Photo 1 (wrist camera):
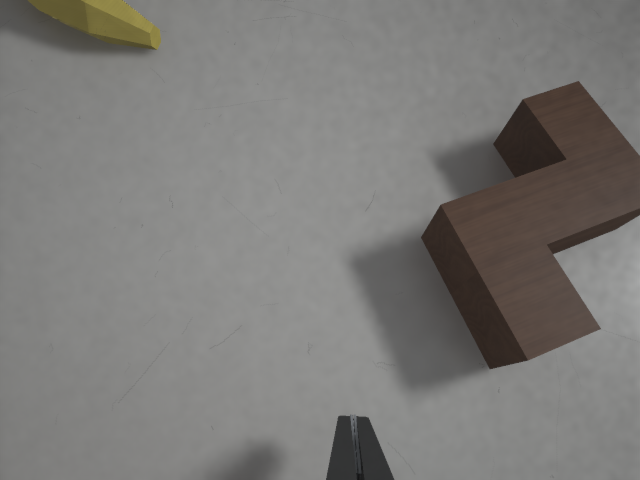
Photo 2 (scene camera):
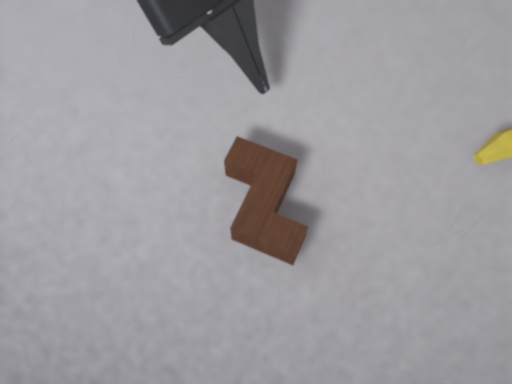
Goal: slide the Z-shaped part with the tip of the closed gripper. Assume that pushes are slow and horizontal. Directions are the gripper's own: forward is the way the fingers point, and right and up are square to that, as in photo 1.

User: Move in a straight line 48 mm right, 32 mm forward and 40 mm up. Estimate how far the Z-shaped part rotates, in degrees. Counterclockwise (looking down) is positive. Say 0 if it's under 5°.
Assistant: 0

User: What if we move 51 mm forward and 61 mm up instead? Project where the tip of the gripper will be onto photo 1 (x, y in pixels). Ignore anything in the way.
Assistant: [353, 181]
